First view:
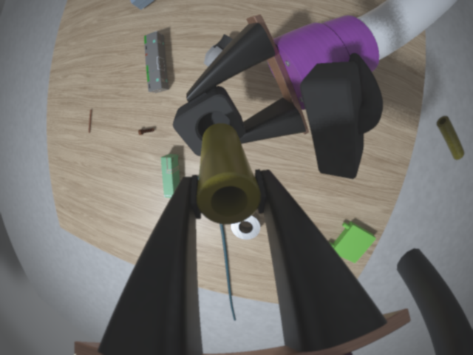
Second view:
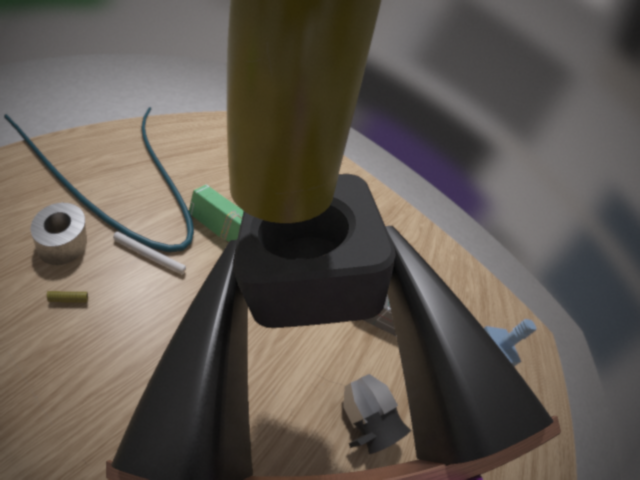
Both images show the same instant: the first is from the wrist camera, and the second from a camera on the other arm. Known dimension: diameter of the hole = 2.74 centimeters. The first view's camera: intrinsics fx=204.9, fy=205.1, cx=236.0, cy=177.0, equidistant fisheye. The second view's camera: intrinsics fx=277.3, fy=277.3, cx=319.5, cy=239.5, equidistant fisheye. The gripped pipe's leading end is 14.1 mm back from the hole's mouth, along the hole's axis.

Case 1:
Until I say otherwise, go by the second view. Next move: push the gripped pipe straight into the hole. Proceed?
Not yet. Tilt the gripped pipe's back end 11° to the left and 8° away from the viewer, pivoting on its tip. Move the gripped pipe 4.3 mm to the right and 2.1 mm away from the viewer. Then guide it straight in.
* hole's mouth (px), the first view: (214, 128)
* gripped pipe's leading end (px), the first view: (220, 140)
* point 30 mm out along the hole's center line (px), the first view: (215, 150)
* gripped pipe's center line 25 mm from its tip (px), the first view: (222, 153)
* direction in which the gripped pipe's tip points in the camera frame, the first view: [-0.12, -0.49, 0.86]
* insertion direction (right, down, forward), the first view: [-0.10, -0.68, 0.73]
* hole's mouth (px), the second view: (302, 221)
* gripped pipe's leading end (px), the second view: (282, 185)
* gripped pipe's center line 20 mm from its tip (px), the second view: (289, 114)
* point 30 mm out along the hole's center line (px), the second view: (291, 122)
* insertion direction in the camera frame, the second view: [0.05, 0.74, 0.67]
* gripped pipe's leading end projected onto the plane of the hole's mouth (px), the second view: (288, 227)
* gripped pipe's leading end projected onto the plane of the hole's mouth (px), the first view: (219, 131)
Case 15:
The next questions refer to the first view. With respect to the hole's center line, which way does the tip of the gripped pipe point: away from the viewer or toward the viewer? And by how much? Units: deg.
away, 13°
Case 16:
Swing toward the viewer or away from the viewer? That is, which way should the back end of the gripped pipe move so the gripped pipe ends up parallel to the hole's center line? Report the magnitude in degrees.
away, 13°
